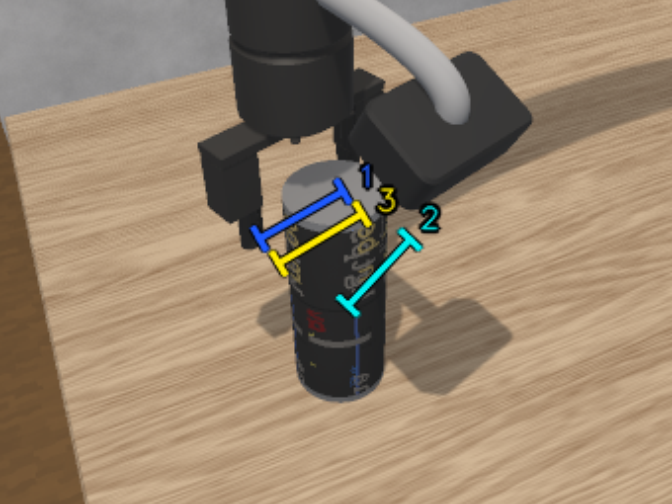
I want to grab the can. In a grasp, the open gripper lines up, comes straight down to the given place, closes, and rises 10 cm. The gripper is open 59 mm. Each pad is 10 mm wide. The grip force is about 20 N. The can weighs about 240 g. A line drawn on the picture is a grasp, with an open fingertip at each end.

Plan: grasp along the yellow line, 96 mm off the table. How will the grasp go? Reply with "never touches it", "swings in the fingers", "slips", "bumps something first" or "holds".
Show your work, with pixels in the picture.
Open fingertips: [278, 263] and [361, 213]
Way in: clear.
The fingers overlap it by 38 mm from their tips.
Width at the pads: 50 mm
Once gripped, the pads press on it about 15° from head-on.
Weight: about 240 g
Center of mass: [337, 287], 12 mm horizontally from the middle of where it's gripped
The pads can hold that.
Answer: holds
